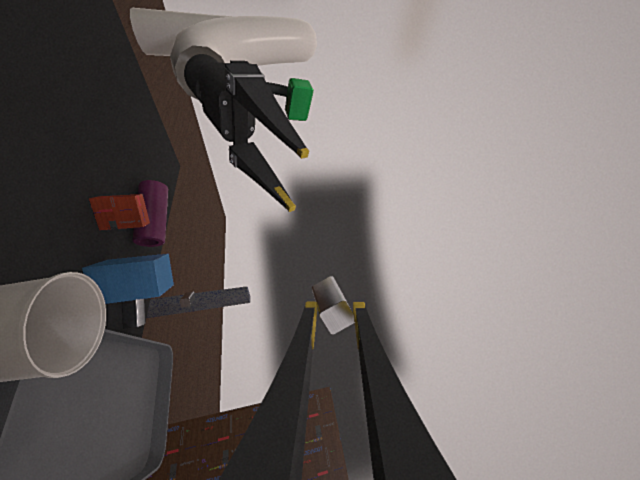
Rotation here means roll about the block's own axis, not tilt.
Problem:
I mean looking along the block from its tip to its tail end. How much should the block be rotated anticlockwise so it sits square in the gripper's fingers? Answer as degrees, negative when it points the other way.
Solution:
26
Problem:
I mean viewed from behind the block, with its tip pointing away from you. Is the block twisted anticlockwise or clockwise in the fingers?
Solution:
anticlockwise
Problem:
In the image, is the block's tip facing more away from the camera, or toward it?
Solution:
away
